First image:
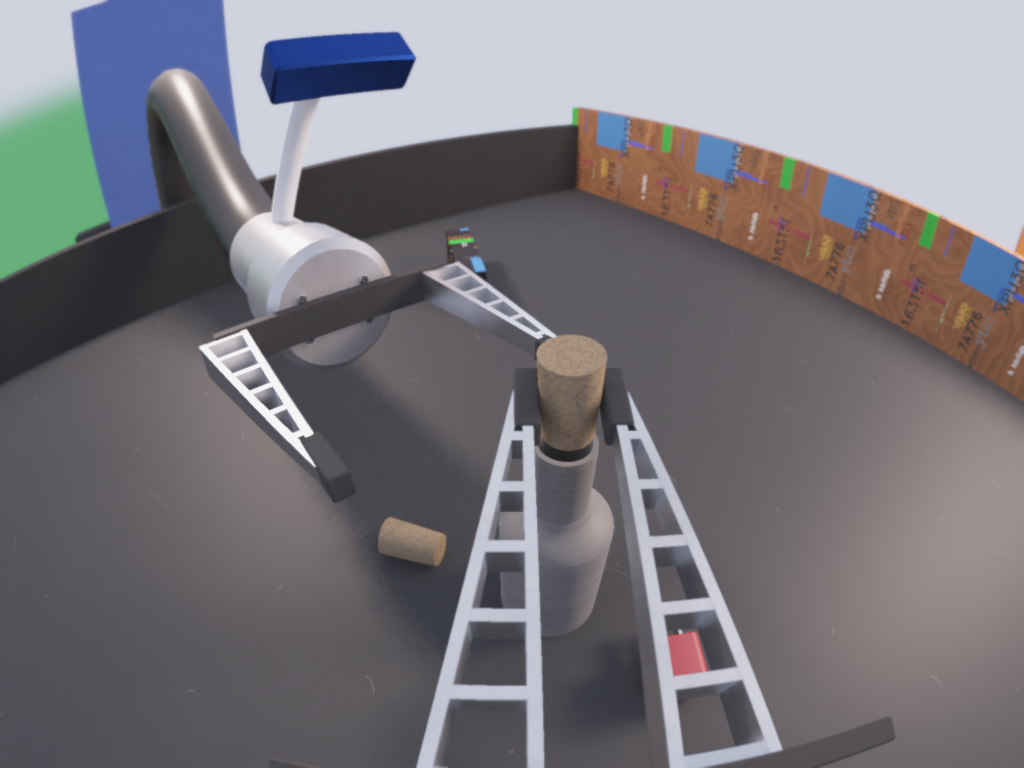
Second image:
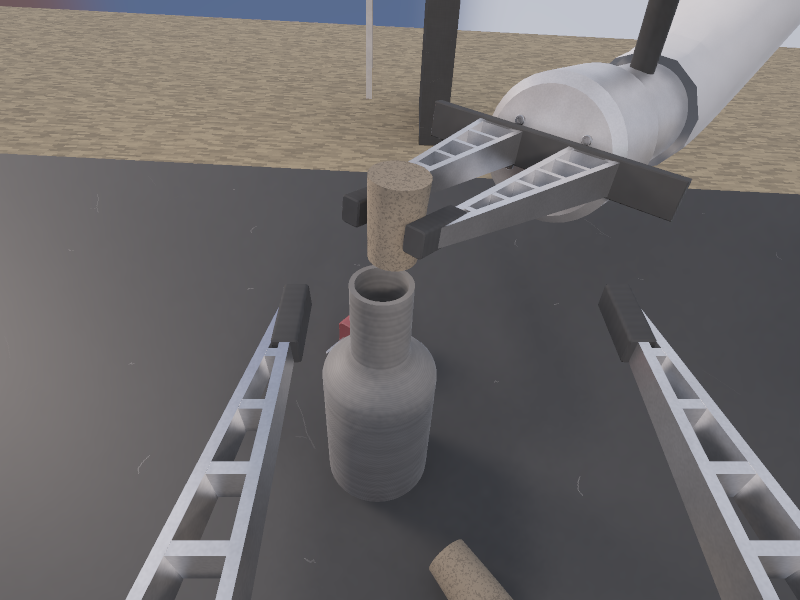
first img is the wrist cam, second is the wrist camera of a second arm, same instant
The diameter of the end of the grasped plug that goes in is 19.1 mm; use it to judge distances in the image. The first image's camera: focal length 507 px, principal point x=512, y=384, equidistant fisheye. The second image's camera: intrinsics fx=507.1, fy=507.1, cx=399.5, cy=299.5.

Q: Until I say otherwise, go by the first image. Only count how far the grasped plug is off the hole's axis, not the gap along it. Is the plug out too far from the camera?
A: No
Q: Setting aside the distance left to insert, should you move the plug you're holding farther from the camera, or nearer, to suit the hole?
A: Farther
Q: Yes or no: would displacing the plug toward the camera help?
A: No
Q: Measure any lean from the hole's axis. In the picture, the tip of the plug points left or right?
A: right
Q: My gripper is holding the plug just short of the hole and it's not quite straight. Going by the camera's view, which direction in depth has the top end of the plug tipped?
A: Toward the camera
